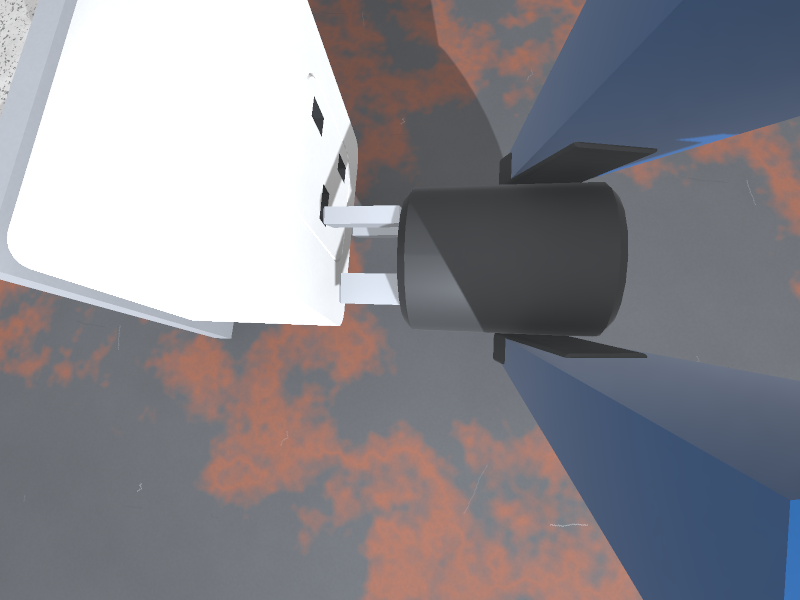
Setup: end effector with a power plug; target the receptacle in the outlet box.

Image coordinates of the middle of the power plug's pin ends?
(341, 260)
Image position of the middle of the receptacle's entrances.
(327, 178)
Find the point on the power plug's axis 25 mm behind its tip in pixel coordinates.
(434, 260)
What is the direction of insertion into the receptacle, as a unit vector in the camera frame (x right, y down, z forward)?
[-0.99, -0.03, 0.13]
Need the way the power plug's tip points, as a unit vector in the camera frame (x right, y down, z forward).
[-0.98, -0.02, 0.19]
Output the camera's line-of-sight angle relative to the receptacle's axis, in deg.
73
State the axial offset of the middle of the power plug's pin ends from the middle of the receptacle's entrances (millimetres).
3
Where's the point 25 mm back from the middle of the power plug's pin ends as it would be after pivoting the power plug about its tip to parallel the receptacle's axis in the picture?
(435, 261)
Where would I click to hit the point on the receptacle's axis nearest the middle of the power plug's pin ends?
(337, 178)
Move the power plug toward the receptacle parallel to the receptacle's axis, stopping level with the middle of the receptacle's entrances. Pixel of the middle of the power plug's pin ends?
(332, 259)
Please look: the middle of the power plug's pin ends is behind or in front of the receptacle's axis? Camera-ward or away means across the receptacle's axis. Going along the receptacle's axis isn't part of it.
Behind
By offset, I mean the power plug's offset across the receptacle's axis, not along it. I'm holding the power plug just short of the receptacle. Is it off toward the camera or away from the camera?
It's off away from the camera.
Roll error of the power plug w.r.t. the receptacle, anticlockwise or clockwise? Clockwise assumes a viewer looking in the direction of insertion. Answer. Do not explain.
Anticlockwise
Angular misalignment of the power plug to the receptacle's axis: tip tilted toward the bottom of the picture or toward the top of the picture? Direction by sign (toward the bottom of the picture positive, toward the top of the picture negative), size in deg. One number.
1
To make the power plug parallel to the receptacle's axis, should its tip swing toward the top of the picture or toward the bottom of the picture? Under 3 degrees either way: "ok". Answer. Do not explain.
ok
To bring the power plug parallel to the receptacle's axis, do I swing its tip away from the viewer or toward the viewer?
Toward
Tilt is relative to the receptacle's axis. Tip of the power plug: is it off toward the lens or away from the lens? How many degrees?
Away from the lens, 4°
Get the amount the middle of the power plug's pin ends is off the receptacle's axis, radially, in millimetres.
21
